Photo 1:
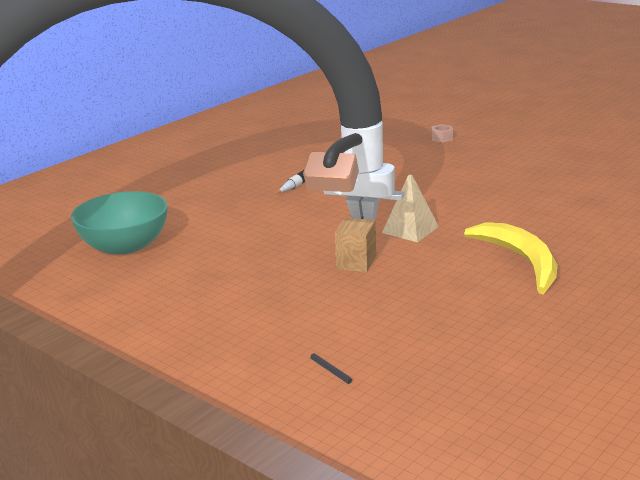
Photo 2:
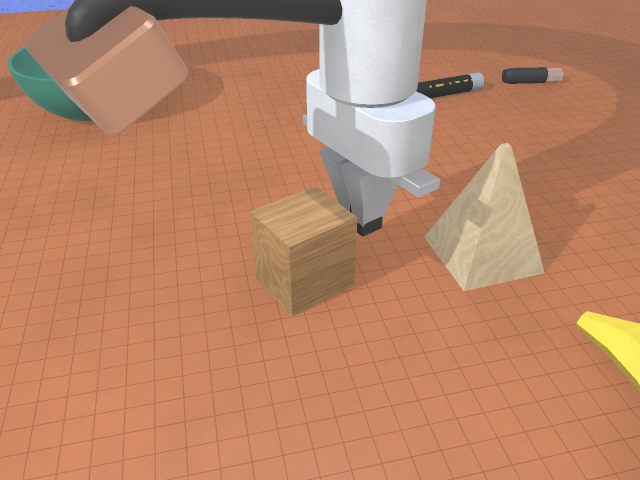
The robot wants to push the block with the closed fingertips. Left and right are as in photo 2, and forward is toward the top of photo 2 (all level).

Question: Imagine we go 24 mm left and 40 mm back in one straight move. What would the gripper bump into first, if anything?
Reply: The block
